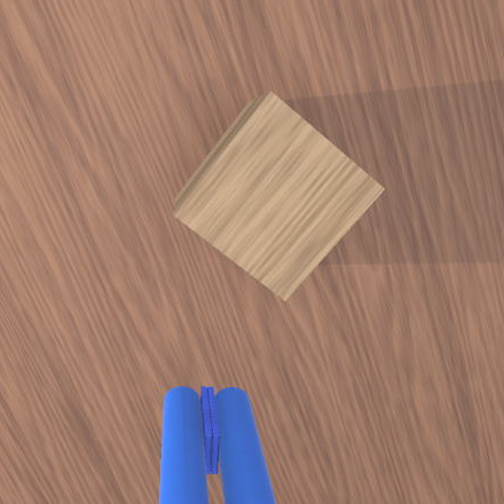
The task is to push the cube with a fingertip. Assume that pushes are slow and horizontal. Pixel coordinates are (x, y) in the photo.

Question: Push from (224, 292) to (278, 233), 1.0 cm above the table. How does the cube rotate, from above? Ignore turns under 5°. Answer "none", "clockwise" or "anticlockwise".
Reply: anticlockwise
